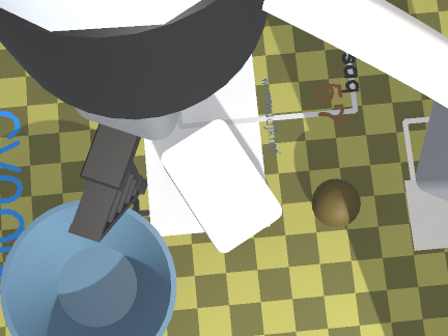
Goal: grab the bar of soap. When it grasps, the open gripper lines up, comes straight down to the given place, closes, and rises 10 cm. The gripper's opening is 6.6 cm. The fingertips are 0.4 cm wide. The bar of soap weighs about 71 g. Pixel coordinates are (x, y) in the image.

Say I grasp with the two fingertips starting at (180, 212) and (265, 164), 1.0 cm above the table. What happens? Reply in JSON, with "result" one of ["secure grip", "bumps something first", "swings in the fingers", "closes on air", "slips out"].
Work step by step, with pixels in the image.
Way in: clear.
The fingers overlap it by 1.3 cm from their tips.
Width at the pads: 5.0 cm
Once gripped, the pads press on it head-on.
Weight: about 71 g
Center of mass: (221, 186), 0.2 cm horizontally from the middle of where it's gripped
The pads can hold that.
Answer: {"result": "secure grip"}
